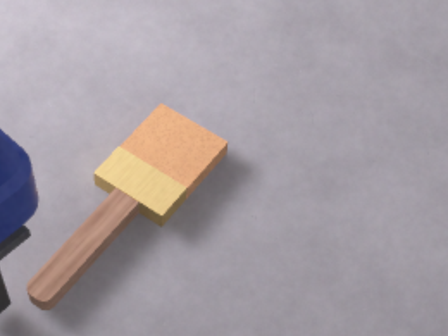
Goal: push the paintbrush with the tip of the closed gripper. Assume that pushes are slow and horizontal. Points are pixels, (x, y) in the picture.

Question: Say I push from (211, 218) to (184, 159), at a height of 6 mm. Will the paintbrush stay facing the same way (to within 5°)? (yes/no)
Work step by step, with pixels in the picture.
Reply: In the picture, it goes mostly up.
The center of mass is at (134, 192).
The push's line passes right of the center of mass.
Pushing up, right of the center of mass, turns it counterclockwise.
Answer: no
